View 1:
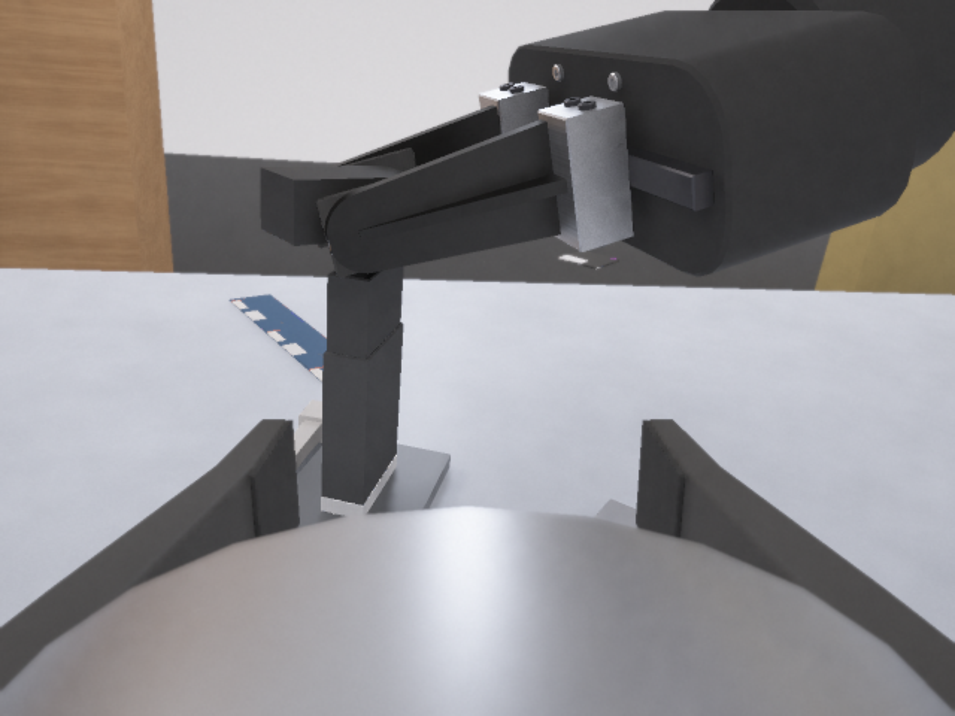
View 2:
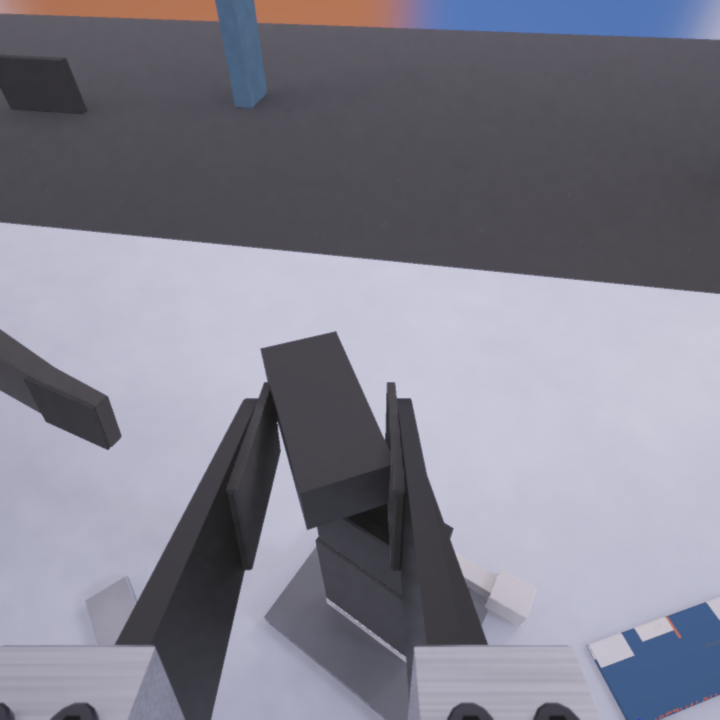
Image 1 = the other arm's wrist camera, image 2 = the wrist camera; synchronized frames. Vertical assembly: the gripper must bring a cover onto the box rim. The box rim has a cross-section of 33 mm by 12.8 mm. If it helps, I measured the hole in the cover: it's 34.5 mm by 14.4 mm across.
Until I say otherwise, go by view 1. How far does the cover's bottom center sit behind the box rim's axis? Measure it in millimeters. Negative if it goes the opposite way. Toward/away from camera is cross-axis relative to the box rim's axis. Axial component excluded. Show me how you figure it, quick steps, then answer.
View 1: bottom at (341, 232), box rim at (368, 263)
View 2: bottom at (324, 442), box rim at (381, 513)
Let g be the gap along the axis, d the offset away from view 1's camera, and s the offset to the right in view 1
s ≈ -8.1 mm
In view 1 it looks 8.2 mm out along the axis: 0.96 g + 0.29 d + 0.01 s = 8.2
In view 2 it looks -14.3 mm across the axis (right is positive): 0.99 d - 0.16 s = -14.3
Solving: g = 13.4 mm, d = -15.8 mm
Answer: -15.8
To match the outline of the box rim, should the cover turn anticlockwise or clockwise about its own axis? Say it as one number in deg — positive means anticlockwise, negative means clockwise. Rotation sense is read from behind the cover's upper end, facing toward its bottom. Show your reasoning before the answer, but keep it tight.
Across its bottom, its midline runs from (276, 237) to (398, 228)
Matched to the box rim, that would run from (311, 247) to (365, 220)
So it's rolled about 37° clockwise
Answer: 37
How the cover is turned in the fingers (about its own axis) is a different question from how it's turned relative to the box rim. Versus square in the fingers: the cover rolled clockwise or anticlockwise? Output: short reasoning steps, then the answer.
Across its bottom, its midline runs from (276, 237) to (398, 228)
Square in the fingers, that would run from (269, 231) to (408, 233)
So it's rolled about 20° anticlockwise
Answer: Anticlockwise
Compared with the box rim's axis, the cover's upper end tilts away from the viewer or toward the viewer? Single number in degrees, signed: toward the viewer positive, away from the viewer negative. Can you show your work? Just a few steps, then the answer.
If it were straight, the cover would be seen about 75° from end-on
It's seen about 77° from end-on
Its upper end leans 77 - 75 = 2° away from the viewer, so its bottom points toward the viewer
Answer: -2
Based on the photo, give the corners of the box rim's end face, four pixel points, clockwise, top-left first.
(327, 275), (367, 247), (404, 253), (369, 281)
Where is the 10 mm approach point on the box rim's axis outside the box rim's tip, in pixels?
(369, 231)
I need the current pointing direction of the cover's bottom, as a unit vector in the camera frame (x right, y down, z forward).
[-0.10, 0.92, 0.38]
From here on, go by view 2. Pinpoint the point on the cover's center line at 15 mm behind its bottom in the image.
(321, 404)
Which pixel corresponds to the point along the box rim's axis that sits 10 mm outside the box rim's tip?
(381, 493)
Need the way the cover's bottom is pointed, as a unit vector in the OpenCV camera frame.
[-0.02, 0.68, 0.73]
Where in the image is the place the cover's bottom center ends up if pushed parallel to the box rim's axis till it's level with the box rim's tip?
(328, 471)
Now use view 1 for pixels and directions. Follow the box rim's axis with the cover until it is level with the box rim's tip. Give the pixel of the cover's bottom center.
(340, 278)
